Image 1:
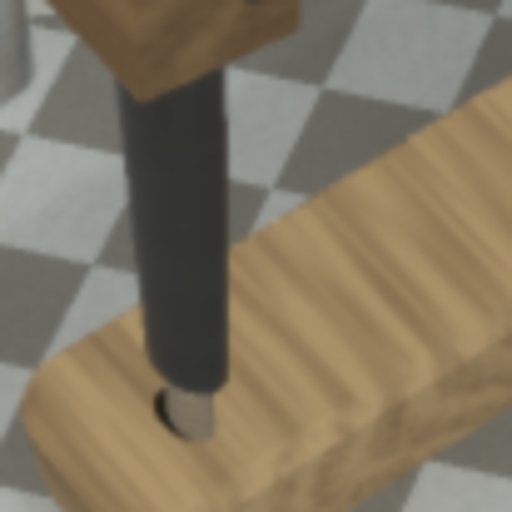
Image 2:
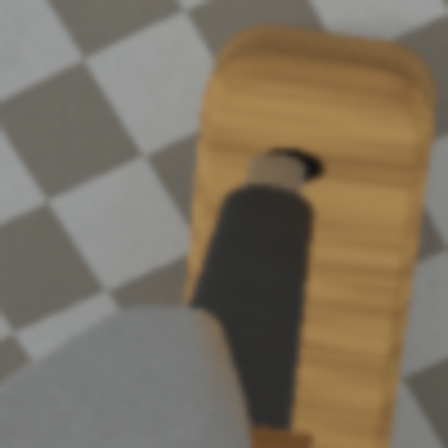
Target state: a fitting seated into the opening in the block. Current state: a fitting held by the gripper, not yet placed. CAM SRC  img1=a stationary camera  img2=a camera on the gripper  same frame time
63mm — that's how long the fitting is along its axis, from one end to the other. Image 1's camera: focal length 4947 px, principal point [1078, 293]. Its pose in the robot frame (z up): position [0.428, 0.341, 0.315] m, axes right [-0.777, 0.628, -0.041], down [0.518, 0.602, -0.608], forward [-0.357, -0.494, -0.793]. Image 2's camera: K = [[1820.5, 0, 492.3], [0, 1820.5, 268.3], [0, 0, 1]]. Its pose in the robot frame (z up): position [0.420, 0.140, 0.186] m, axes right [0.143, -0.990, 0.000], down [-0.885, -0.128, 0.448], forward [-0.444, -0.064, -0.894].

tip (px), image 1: [191, 420]
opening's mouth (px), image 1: [182, 413]
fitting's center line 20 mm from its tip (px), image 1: [177, 208]
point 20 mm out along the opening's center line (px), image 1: [123, 226]
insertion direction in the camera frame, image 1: [0.04, 0.61, 0.79]
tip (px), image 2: [277, 166]
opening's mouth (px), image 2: [292, 165]
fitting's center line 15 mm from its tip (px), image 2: [253, 278]
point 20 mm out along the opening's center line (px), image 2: [264, 279]
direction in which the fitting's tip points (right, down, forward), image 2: [0.02, -0.59, 0.81]
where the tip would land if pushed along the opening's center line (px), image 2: [278, 164]
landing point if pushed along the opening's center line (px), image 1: [192, 423]

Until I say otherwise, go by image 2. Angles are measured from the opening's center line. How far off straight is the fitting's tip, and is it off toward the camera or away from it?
9°, toward the camera

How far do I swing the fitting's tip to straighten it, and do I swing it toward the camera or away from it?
9°, away from the camera

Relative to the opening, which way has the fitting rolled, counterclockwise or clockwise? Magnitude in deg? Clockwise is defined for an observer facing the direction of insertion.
0°

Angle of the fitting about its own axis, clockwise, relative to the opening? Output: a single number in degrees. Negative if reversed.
0

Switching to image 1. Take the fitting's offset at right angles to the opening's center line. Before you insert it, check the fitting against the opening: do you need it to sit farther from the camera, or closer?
Farther
